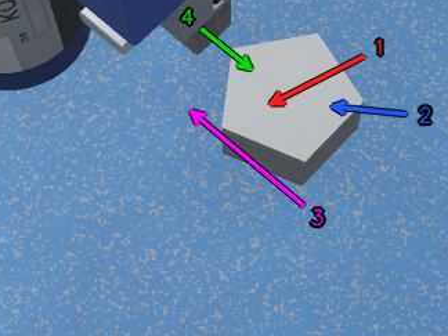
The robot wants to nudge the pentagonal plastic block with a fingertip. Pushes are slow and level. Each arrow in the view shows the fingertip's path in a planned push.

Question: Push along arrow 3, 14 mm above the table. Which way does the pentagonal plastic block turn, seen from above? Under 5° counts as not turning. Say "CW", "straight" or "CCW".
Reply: CW
